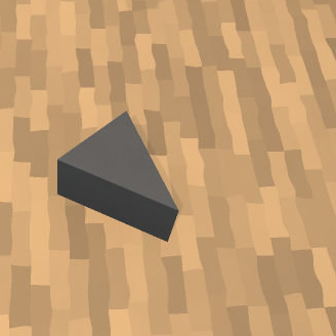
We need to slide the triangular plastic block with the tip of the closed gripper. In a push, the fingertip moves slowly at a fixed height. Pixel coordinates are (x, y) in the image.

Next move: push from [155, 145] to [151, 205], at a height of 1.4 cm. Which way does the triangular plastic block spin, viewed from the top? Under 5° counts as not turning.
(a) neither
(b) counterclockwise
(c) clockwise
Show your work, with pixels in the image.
In the image, it goes mostly down.
The center of mass is at [117, 176].
The push's line passes right of the center of mass.
Pushing down, right of the center of mass, turns it clockwise.
Answer: c
